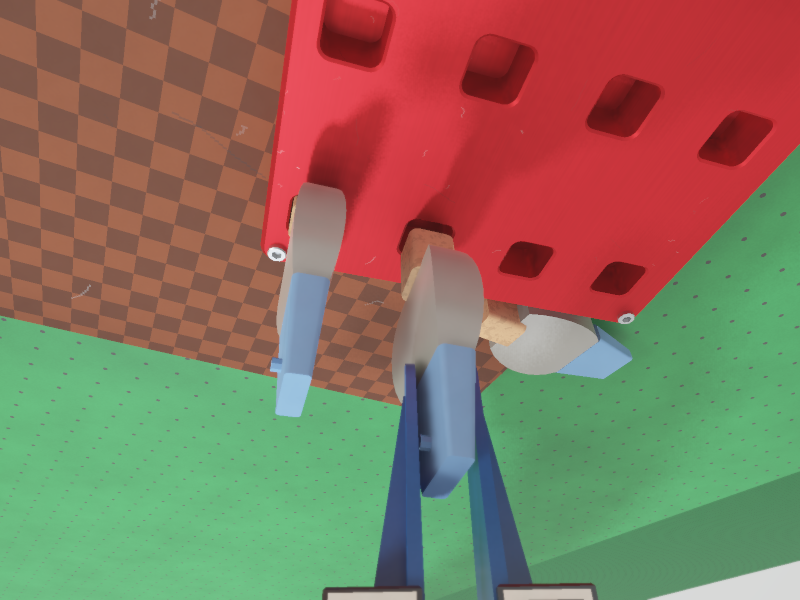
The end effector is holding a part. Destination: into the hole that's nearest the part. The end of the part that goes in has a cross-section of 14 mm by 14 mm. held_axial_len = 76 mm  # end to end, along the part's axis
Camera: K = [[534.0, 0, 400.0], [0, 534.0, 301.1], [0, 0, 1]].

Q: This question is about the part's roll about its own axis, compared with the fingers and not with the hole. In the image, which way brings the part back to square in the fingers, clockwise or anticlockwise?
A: anticlockwise

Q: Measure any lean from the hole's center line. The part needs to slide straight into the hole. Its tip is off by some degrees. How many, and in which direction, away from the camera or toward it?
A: 4 degrees, away from the camera.
